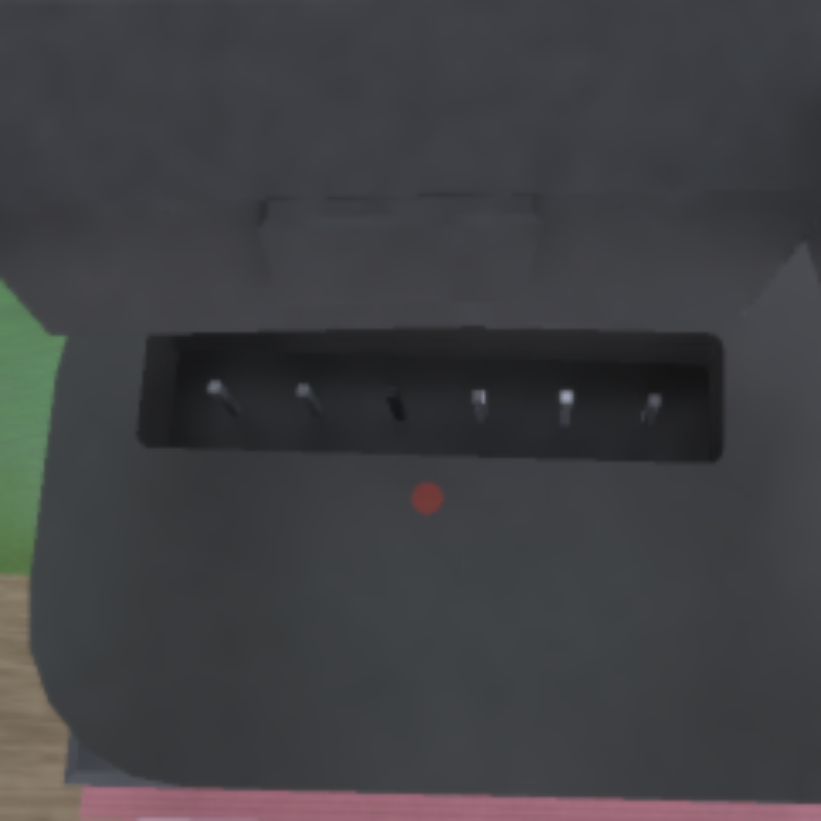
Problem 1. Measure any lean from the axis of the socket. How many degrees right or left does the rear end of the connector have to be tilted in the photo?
4° left.
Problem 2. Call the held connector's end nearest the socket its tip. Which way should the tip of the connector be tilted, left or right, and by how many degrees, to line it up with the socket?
Right, 4 degrees
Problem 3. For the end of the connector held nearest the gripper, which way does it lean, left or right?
right
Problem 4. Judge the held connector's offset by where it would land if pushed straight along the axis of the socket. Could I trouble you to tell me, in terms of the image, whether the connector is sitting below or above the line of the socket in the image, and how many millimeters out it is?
Above, 3.4 mm
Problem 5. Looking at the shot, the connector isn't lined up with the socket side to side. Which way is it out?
Left
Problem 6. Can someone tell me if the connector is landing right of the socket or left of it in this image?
It's landing left of it.
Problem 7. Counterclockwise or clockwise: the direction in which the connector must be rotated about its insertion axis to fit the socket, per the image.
clockwise
